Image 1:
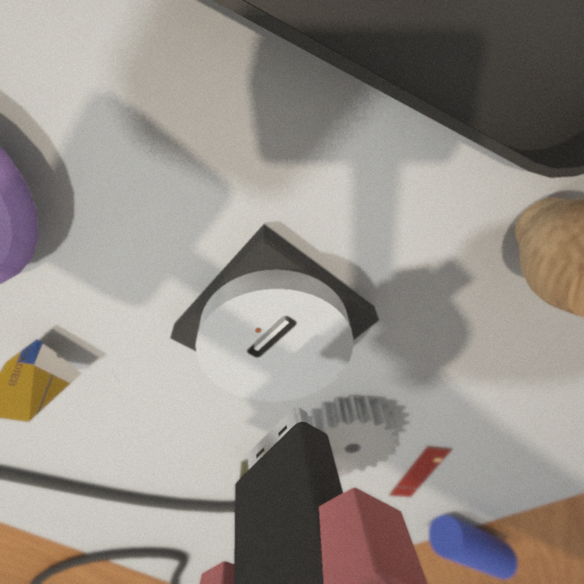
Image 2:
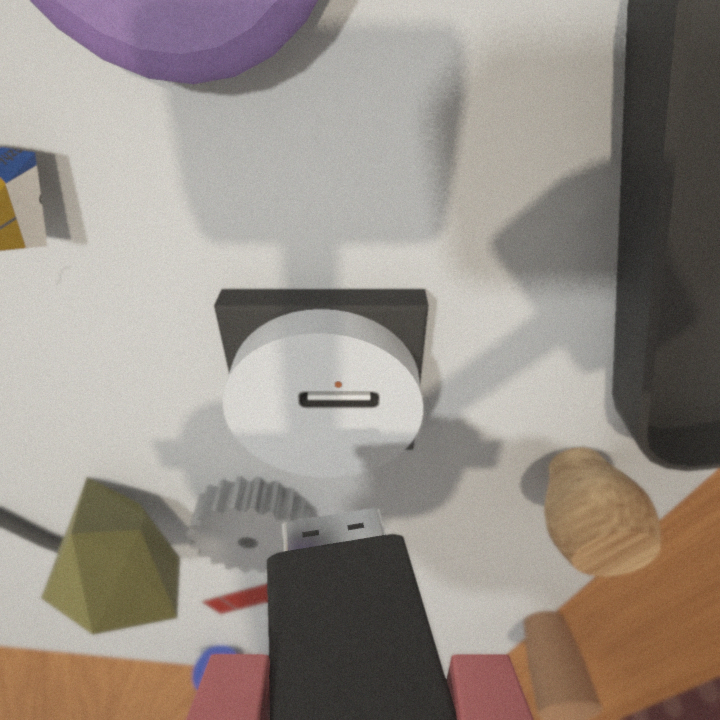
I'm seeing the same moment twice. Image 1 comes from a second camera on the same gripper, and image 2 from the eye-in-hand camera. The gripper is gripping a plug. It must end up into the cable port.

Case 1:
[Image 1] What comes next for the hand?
Swing the plug's tail end 3.8° left and 10.5° to the far side, pivoting on its leading end. Move the plug 1.1 mm left and 1.5 mm to the near side. Then push it straight in.
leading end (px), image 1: (277,433)
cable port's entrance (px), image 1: (271,337)
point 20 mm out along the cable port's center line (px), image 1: (272,384)
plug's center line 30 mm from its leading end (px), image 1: (291,551)
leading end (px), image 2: (331,521)
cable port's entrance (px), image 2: (338,399)
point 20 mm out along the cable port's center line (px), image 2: (335,458)
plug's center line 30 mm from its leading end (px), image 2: (356,679)
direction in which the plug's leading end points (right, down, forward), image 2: [-0.18, -0.55, 0.81]
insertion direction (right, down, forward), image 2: [0.00, -0.62, 0.79]
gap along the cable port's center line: 35.1 mm
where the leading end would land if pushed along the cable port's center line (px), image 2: (337,404)
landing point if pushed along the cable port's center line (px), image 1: (274,340)
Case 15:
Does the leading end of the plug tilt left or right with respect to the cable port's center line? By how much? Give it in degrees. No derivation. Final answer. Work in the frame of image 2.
left, 10.1°
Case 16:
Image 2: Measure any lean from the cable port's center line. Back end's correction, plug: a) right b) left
b
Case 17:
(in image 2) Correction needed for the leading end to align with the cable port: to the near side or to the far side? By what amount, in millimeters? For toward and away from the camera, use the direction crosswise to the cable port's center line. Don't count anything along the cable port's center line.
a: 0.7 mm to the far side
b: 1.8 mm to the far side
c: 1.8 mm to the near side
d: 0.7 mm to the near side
c
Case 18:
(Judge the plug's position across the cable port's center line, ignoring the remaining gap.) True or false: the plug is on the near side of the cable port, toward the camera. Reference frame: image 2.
False
